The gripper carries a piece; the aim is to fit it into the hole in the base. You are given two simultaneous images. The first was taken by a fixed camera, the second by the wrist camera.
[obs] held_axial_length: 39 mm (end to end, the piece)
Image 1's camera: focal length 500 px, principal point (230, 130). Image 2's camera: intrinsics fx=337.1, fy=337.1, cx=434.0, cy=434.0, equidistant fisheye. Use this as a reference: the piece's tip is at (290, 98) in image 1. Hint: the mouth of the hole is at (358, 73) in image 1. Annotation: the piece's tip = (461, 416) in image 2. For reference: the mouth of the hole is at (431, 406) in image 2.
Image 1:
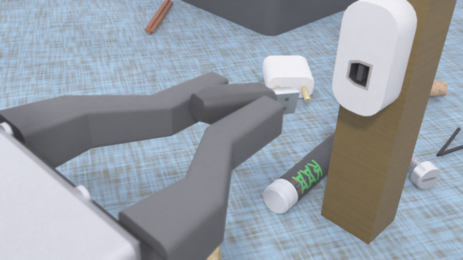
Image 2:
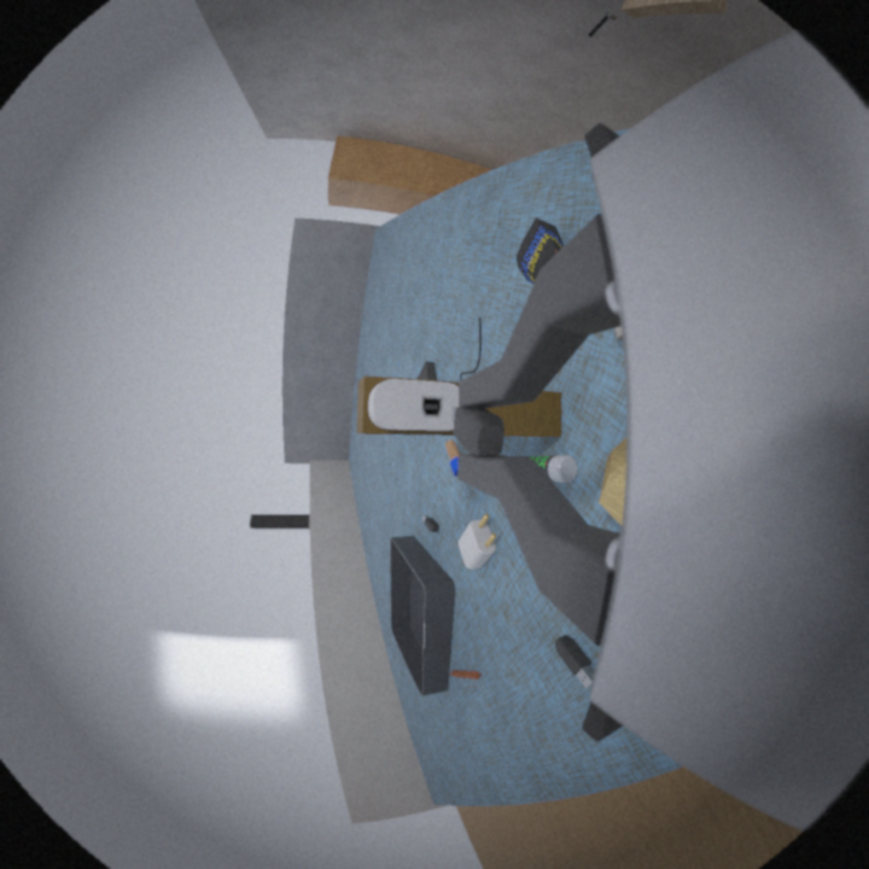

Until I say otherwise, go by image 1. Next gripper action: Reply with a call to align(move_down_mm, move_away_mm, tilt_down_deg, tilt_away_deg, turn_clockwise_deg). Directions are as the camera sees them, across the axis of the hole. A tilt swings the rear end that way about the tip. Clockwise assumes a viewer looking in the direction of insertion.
align(4.0, -3.8, 17, 1, 0)
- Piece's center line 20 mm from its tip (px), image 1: (246, 102)
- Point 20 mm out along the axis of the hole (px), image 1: (328, 90)
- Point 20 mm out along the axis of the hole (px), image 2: (447, 404)
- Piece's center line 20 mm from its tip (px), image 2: (474, 426)
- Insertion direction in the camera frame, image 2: [-0.34, -0.03, 0.94]
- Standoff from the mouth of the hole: 35 mm
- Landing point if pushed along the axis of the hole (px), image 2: (431, 418)
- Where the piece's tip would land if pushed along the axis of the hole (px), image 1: (346, 68)
